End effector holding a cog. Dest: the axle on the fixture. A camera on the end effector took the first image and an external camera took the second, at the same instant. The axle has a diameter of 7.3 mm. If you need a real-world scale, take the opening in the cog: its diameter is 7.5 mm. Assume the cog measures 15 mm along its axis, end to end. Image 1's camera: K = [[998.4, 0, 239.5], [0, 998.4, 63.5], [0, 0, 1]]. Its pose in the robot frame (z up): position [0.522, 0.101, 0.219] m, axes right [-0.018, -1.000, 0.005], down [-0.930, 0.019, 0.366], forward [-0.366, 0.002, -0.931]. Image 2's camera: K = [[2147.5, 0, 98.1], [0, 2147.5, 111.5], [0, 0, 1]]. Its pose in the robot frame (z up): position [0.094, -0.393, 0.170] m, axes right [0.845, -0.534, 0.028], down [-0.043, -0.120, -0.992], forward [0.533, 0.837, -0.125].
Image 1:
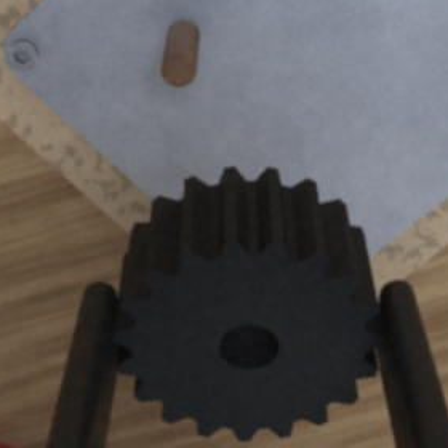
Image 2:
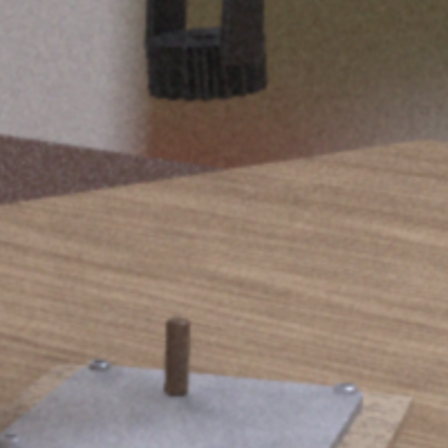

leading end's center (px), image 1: [246, 267]
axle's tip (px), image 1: [178, 71]
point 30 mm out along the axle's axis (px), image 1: [169, 135]
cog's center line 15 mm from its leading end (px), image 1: [249, 346]
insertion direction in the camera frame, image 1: [0.00, -0.37, 0.93]
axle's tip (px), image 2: [178, 319]
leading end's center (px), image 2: [208, 89]
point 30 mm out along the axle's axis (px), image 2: [182, 218]
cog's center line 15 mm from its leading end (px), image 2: [204, 37]
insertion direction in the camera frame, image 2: [-0.03, 0.99, 0.12]
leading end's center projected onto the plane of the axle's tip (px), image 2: [199, 329]
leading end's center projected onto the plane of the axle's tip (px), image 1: [242, 77]
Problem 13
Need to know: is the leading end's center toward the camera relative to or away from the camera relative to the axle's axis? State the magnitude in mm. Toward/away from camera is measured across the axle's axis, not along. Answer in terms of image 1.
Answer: away, 0.4 mm
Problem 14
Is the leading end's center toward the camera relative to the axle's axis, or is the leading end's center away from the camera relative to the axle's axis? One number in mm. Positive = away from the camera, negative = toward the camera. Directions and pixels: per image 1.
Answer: +0.4
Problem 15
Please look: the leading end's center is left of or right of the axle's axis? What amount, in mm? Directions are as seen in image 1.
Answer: right, 13.0 mm
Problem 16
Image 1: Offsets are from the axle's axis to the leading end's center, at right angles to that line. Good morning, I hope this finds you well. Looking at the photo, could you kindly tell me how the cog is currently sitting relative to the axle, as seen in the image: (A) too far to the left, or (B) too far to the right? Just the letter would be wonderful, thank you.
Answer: B
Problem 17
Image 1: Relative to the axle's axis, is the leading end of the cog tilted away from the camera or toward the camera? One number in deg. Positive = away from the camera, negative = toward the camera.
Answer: -7
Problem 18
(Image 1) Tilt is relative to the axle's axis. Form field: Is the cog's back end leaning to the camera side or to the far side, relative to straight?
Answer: The back end leans 7° to the far side.
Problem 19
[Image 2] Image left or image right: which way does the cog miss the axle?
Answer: Image right
